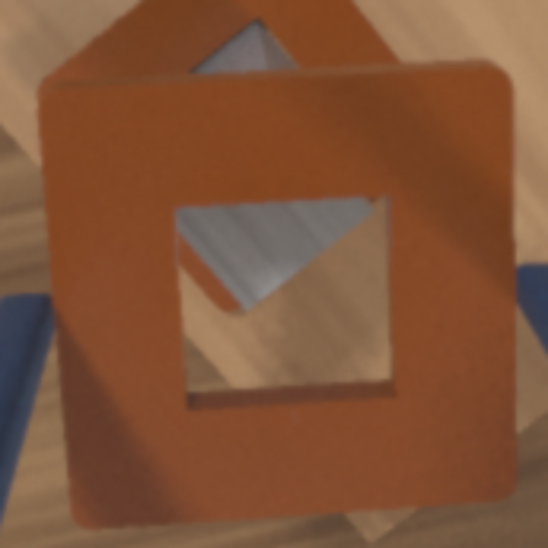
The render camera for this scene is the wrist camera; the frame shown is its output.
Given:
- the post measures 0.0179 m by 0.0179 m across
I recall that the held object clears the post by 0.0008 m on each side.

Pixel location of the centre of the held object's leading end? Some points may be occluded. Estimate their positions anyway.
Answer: x=284, y=289
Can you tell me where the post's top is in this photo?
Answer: x=259, y=201
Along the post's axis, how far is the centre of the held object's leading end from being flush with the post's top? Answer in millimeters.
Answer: 23.4 mm
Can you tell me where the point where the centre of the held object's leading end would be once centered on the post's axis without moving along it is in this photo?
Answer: x=267, y=269
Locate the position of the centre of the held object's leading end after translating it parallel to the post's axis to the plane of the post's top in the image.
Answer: x=273, y=219
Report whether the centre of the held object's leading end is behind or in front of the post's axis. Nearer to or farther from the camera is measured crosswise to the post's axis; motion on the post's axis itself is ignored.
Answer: behind
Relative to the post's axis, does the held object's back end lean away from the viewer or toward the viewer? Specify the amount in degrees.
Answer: 0°
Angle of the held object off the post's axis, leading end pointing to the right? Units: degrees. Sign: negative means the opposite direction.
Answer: 0
